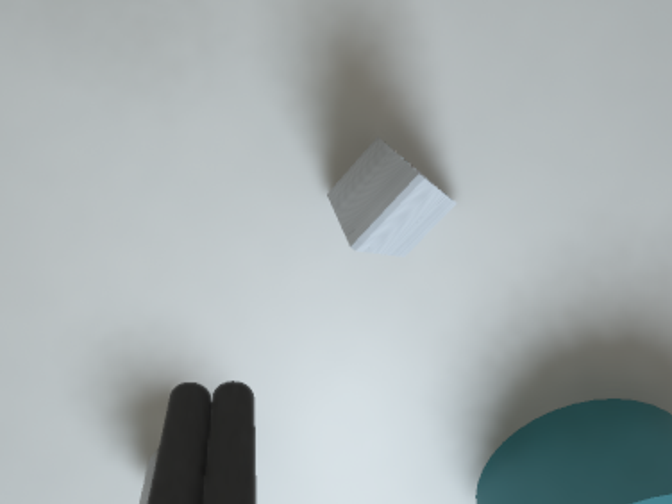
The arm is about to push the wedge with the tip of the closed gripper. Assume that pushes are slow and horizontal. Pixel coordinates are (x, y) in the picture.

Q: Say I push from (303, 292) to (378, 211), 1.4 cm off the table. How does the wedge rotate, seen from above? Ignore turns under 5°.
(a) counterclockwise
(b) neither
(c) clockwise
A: b
